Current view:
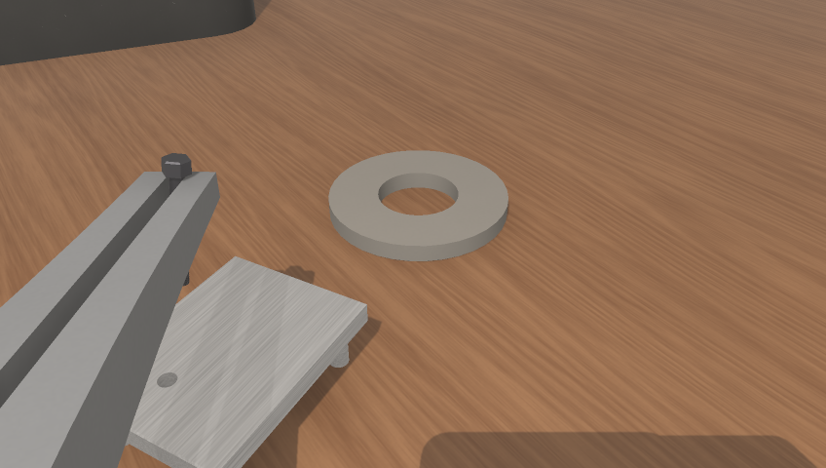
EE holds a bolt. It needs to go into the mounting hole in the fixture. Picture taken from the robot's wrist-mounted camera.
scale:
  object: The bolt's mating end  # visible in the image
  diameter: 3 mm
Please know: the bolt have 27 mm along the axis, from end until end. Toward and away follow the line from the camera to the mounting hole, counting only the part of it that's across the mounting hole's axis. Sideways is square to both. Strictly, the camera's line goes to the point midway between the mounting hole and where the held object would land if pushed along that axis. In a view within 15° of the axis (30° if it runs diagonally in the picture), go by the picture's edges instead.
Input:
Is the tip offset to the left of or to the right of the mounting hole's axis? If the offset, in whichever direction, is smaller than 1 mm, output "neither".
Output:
right
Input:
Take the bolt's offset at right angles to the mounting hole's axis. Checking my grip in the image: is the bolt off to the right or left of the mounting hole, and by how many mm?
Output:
Right, 7.6 mm
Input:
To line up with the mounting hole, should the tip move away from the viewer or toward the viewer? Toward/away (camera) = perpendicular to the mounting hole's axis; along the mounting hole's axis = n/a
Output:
toward
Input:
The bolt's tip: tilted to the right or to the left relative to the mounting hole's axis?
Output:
left
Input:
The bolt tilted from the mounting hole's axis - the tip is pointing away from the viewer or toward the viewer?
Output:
toward
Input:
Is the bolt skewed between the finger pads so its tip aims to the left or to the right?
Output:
left
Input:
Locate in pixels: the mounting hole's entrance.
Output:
(167,379)
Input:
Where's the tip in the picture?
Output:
(181,282)
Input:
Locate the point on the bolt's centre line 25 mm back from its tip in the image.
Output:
(176,166)
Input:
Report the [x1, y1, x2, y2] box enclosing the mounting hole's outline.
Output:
[156, 372, 177, 387]
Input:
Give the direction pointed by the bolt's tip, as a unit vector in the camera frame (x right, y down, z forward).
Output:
[-0.11, 0.88, 0.47]
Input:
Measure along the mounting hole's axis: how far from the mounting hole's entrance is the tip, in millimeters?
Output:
20.2 mm
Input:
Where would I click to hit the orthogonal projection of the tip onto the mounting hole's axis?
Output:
(145,306)
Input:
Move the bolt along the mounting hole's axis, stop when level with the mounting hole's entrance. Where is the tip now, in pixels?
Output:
(200,355)
